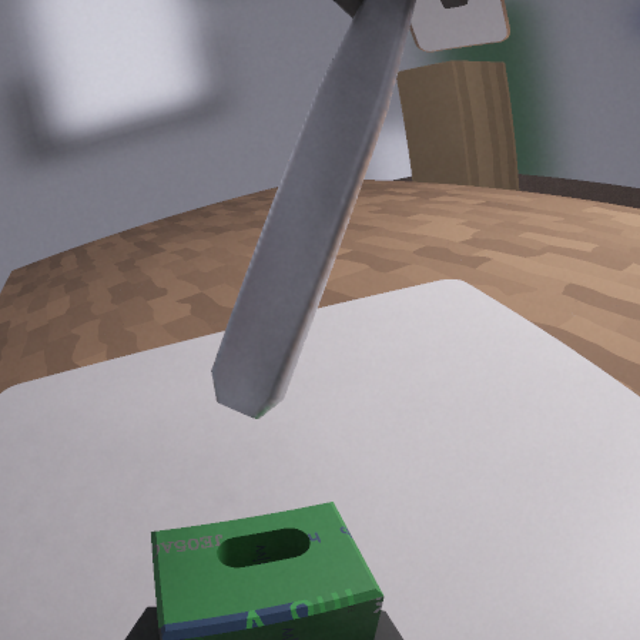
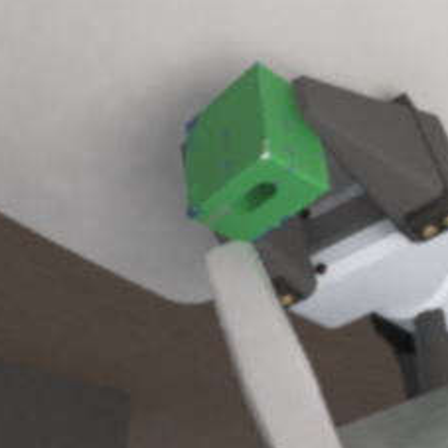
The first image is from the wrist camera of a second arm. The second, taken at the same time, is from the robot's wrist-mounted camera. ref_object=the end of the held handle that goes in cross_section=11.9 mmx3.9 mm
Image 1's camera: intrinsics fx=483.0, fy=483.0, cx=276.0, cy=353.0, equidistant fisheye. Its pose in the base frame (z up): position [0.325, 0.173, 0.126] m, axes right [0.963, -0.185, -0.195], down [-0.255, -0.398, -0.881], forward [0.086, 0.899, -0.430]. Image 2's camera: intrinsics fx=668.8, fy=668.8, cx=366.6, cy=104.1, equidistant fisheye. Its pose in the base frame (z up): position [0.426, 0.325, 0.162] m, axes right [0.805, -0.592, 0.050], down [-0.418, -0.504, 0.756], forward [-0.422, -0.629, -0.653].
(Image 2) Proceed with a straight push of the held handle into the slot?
No. Tilt the held handle's back end 8 deg left and 28 deg away from the camera, pivoting on its leading end. Roll it 35 deg counterclockwise, as seen from its back end. Shift the held handle 7.9 mm right and 6.3 mm away from the camera. Then slide it straight in.
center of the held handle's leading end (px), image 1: (237, 409)
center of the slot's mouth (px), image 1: (263, 547)
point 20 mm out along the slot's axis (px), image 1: (259, 442)
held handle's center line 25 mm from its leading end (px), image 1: (295, 250)
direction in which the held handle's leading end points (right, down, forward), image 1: [-0.34, 0.94, 0.07]
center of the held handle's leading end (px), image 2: (226, 248)
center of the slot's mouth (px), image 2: (254, 198)
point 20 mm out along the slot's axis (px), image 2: (261, 263)
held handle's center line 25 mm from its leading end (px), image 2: (246, 303)
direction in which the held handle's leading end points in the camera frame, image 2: [-0.35, -0.24, 0.91]
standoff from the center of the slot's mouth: 19.4 mm
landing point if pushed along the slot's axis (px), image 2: (221, 185)
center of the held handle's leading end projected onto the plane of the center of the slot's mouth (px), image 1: (244, 507)

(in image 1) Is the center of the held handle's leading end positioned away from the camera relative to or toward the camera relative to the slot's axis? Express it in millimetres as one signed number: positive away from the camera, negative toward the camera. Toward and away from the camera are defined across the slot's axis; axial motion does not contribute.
9.7

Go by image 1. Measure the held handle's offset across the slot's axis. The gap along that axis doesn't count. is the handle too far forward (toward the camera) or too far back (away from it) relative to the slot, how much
too far back, 9.7 mm
